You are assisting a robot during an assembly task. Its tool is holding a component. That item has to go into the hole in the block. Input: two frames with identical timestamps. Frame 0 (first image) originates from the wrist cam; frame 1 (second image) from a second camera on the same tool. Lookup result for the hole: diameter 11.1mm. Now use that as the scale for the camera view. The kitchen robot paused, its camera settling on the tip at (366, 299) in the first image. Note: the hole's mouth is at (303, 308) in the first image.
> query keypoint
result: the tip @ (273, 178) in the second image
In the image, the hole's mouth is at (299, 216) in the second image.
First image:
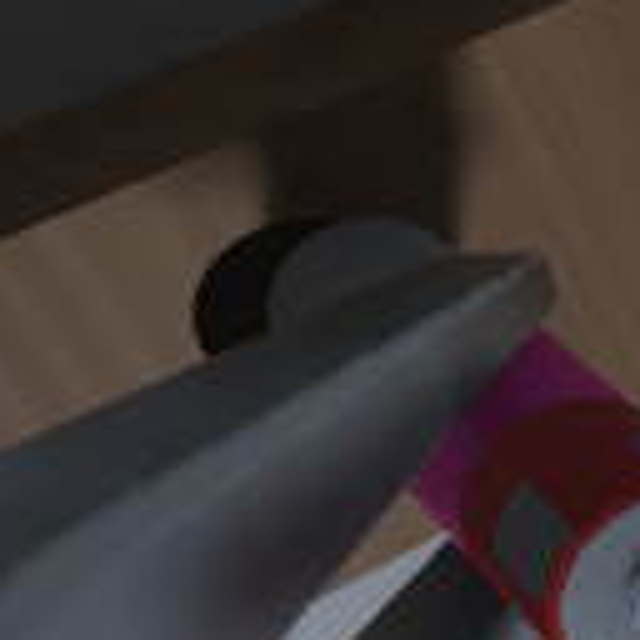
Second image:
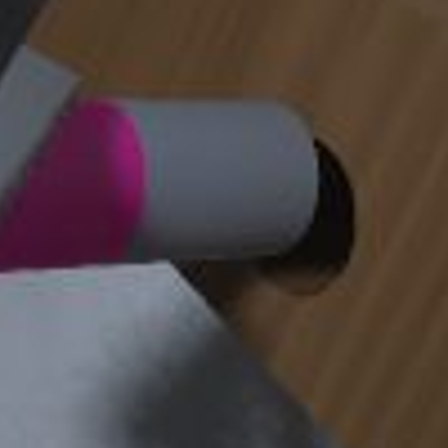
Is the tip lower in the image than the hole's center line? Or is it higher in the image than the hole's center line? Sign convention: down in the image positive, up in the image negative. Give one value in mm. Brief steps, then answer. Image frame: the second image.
Tip at (273, 178), hole at (299, 216)
Gap along the axis ≈ 0.5 mm
Pushed straight in, it lands at (279, 178)
Its miss has a component of 39.5 px up in the image
Scale that way ≈ 14.65 px/mm
Offset = 39.5 / 14.65 = 2.7 mm
Answer: -2.7
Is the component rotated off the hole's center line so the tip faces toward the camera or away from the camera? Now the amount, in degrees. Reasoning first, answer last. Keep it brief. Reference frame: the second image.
If it were straight, the component would be seen about 50° from end-on
It's seen about 53° from end-on
Its tail end leans 53 - 50 = 3° away from the camera, so its tip points toward the camera
Answer: toward, 3°
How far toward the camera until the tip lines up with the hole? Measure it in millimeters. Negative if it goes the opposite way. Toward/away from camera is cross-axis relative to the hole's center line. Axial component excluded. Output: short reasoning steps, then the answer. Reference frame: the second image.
The second image: tip at (273, 178), hole at (299, 216)
The first image: tip at (366, 299), hole at (303, 308)
Let g be the gap along the axis, d the offset away from the second image's camera, and s the offset downward in the second image
s ≈ -2.7 mm
In the second image it looks 1.5 mm out along the axis: 0.76 g + 0.65 d + 0.01 s = 1.5
In the first image it looks 1.2 mm out along the axis: 0.39 g - 0.54 d - 0.74 s = 1.2
Solving: g = 0.5 mm, d = 1.8 mm
Answer: 1.8
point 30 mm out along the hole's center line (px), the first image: (444, 514)
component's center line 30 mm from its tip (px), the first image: (554, 480)
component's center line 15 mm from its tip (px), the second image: (69, 183)
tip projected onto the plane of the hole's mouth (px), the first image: (364, 297)
